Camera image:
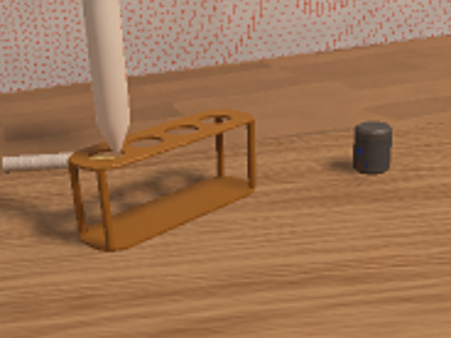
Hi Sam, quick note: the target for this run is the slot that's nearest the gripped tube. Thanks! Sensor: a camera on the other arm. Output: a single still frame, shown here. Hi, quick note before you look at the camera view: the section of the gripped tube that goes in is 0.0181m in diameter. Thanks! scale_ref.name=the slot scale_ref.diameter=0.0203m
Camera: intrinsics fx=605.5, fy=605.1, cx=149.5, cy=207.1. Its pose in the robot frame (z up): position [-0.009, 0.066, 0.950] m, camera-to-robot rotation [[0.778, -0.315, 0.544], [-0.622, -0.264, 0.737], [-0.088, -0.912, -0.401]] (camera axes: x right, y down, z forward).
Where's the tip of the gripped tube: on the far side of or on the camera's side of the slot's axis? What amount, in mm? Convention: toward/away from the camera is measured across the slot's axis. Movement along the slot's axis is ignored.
Unclear from this view: somewhere between 7 mm to the camera's side and 11 mm to the far side. A closer look or another angle would help.

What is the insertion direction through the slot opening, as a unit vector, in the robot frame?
[0.00, 0.00, -1.00]

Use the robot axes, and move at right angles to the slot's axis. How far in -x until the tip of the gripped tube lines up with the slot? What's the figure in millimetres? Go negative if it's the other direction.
4

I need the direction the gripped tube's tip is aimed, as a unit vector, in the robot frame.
[0.00, 0.01, -1.00]
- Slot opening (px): (106,154)
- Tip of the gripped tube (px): (116,151)
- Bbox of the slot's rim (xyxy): [87, 148, 124, 160]
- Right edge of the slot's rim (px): (124,152)
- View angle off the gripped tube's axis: 71.4°
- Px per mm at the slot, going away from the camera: 0.6
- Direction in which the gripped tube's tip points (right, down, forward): [0.08, 0.91, 0.41]
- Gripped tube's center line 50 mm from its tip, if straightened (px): (105,58)
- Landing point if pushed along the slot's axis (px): (116,154)
